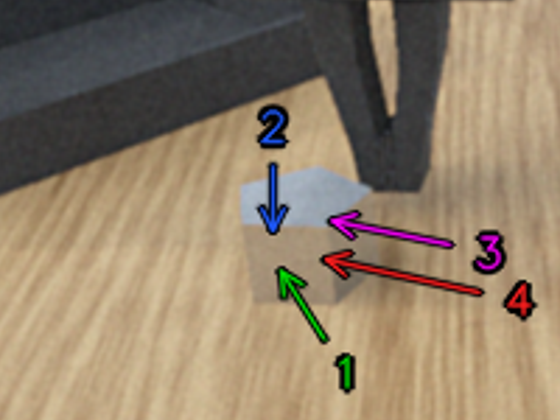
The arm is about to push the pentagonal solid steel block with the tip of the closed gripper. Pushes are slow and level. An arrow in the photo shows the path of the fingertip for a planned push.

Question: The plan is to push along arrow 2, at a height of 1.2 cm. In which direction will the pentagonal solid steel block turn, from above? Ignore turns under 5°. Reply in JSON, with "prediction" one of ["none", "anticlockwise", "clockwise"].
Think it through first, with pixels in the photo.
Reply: The push goes from [273, 165] to [272, 230].
In the photo, it goes mostly down.
The center of mass is at [304, 236]. Projected to the push's height, it's at [305, 240].
The push's line passes left of the center of mass.
Pushing down, left of the center of mass, turns it counterclockwise.
Answer: {"prediction": "anticlockwise"}
